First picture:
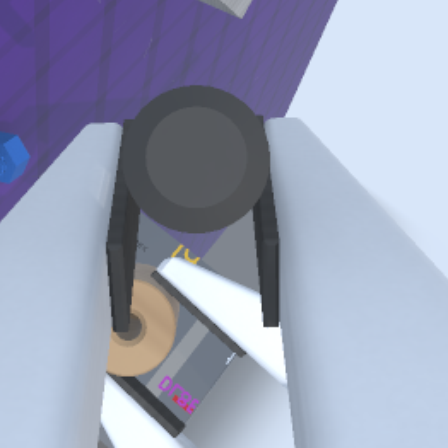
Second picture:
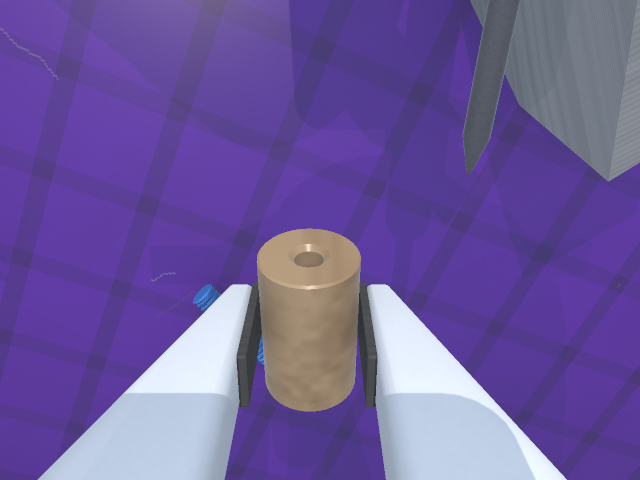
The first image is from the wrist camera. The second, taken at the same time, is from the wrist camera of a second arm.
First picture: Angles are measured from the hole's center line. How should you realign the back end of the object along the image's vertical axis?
Tilt it down

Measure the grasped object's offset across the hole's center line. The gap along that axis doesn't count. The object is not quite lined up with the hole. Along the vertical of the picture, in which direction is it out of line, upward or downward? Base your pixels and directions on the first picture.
Upward

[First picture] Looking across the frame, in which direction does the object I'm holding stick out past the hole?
To the right.

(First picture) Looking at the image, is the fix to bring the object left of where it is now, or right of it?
The fix is to bring it left.

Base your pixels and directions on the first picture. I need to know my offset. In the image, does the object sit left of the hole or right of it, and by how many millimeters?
Right of it, 12.1 mm
